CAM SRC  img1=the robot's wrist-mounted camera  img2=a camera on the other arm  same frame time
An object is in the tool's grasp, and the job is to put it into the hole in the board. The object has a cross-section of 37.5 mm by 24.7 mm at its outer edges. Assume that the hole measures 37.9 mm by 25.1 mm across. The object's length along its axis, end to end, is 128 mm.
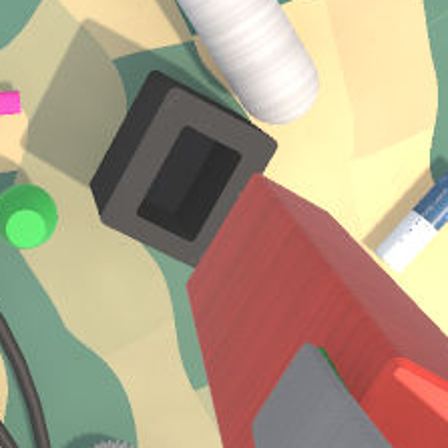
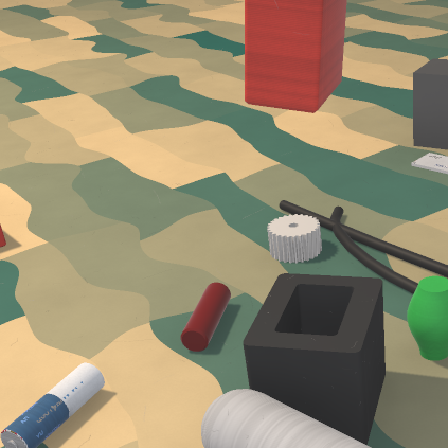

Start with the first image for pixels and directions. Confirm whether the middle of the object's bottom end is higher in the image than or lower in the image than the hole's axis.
higher
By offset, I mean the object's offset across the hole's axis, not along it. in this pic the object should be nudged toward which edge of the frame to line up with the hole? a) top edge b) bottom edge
b
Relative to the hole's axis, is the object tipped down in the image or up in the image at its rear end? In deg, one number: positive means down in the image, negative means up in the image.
-2.7
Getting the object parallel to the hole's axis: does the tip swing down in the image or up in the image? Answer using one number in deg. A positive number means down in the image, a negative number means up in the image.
-2.7
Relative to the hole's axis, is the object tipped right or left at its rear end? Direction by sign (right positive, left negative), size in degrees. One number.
-6.5
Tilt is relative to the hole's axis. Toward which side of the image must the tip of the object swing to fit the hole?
Left
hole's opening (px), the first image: [189, 184]
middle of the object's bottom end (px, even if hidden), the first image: [257, 250]
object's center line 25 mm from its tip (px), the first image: [272, 278]
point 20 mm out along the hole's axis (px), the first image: [199, 199]
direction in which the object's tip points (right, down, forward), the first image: [0.00, -0.22, 0.98]
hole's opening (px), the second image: [315, 308]
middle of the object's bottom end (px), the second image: [295, 93]
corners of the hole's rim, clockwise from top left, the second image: [297, 283], [354, 286], [336, 336], [273, 331]
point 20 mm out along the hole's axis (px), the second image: [312, 264]
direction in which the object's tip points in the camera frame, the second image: [-0.07, 0.84, 0.54]
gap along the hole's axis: 89.0 mm
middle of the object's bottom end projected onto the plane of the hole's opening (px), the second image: [314, 314]
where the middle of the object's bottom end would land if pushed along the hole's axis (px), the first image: [194, 173]
